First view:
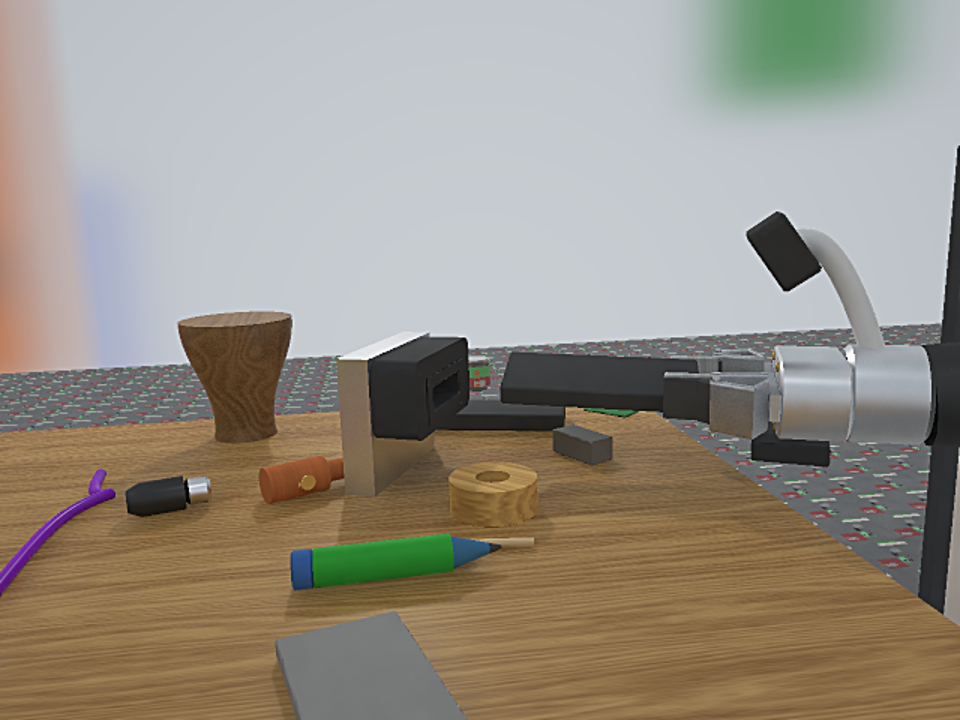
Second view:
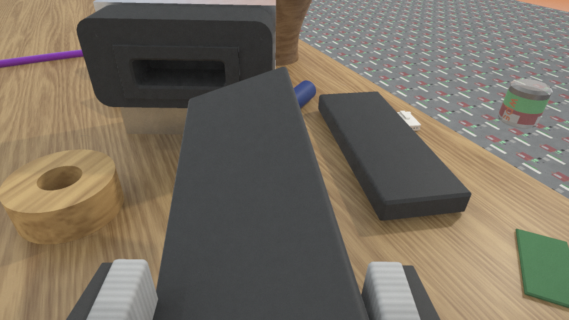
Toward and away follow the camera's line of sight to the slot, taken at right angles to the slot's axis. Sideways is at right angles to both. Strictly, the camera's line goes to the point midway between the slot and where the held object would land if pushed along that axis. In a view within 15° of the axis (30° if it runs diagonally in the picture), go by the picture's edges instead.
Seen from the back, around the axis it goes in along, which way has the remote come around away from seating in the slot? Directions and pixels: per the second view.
Counterclockwise

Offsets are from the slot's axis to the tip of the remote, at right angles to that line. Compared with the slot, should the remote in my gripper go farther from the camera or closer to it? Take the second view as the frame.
It should go farther from the camera.

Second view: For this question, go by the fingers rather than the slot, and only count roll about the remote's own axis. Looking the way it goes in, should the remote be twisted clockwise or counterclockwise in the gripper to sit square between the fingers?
It should be twisted clockwise in the gripper.

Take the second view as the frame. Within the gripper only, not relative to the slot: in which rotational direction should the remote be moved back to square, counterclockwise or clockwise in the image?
Clockwise

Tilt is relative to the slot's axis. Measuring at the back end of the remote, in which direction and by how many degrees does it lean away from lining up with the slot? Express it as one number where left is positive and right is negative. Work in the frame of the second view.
-7°

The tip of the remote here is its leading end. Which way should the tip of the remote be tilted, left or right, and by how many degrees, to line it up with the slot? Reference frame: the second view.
Right, 7 degrees

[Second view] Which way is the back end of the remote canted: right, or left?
It's canted right.

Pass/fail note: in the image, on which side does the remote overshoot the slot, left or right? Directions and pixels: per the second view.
Right

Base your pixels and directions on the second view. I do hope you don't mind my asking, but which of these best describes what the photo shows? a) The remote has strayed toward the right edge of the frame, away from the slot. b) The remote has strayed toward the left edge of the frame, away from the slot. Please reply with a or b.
a
